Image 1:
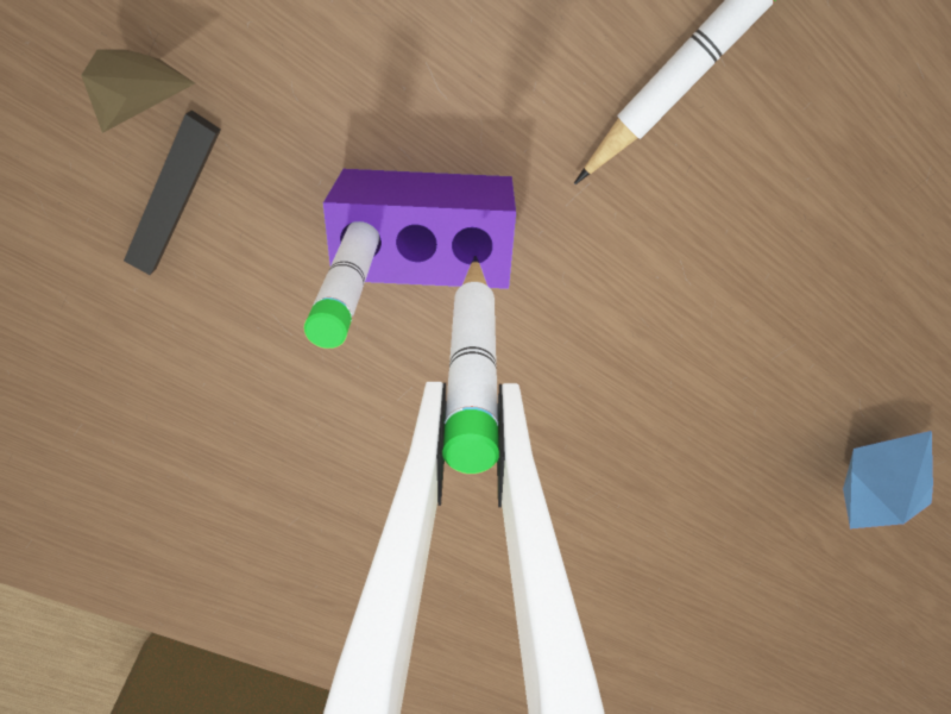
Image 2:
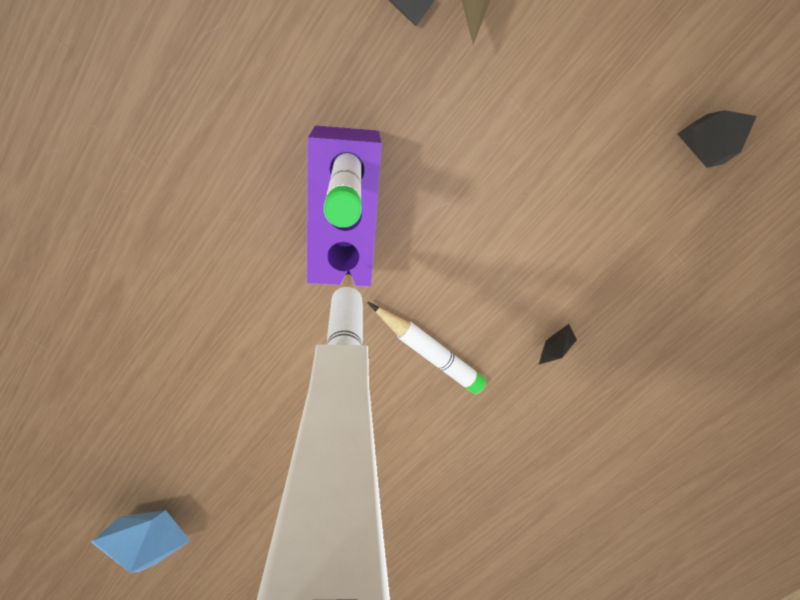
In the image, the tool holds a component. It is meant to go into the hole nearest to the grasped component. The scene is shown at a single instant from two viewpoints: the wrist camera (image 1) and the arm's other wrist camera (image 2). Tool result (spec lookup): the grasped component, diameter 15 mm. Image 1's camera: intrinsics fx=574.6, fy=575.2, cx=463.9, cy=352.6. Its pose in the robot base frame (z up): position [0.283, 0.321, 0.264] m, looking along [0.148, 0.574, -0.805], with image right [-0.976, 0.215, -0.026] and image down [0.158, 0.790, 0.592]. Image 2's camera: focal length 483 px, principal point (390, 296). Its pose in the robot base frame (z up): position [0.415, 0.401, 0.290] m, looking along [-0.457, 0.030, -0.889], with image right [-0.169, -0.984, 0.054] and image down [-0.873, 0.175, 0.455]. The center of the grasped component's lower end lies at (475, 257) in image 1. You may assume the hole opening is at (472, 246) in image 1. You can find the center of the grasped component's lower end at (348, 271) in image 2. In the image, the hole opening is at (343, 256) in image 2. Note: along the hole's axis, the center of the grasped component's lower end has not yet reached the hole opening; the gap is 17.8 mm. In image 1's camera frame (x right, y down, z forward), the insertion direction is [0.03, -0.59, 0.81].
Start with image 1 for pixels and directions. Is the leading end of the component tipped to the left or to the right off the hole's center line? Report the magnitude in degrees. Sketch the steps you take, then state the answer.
Leading end at (475, 257)
50 mm back along its center line: (473, 321)
If it were straight, that would be at (473, 321)
The difference has a component of 0.0 px to the right
At about 2.81 px/mm, that's 0.0 / 2.81 = 0.0 mm
Its rear end leans asin(0.0 / 50) = 0° that way
So: 0°
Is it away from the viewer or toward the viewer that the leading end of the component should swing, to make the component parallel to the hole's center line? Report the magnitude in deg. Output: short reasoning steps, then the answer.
If it were straight, the component would be seen about 27° from end-on
It's seen about 27° from end-on
Its rear end leans 27 - 27 = 0°
So: 0°
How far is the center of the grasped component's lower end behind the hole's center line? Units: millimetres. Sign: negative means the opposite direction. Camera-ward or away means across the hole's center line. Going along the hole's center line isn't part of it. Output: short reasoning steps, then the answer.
Image 1: leading end at (475, 257), hole at (472, 246)
Image 2: leading end at (348, 271), hole at (343, 256)
Let g be the gap along the axis, d the offset away from image 1's camera, and s the offset to the right in image 1
s ≈ 1.6 mm
In image 1 it looks 4.6 mm out along the axis: 0.44 g + 0.9 d - 0.01 s = 4.6
In image 2 it looks 3.6 mm across the axis (right is positive): -1.0 d + 0.06 s = 3.6
Solving: g = 17.7 mm, d = -3.5 mm
So: -3.5
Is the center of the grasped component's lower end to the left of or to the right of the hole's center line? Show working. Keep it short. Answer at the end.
Leading end at (475, 257), hole at (472, 246)
Gap along the axis ≈ 17.8 mm
Pushed straight in, it lands at (475, 239)
Its miss has a component of 3.4 px to the right
Scale that way ≈ 2.21 px/mm
Offset = 3.4 / 2.21 = 1.5 mm
So: Right
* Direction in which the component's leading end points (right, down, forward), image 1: [0.03, -0.59, 0.81]
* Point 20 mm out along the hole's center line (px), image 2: (342, 270)
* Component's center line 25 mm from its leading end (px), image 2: (347, 291)
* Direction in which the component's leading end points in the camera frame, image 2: [-0.05, -0.45, 0.89]
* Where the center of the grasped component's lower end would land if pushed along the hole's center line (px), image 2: (349, 259)
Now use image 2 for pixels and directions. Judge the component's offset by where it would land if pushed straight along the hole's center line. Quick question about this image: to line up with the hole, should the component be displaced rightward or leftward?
It should be displaced leftward.
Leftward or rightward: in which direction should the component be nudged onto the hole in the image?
Leftward
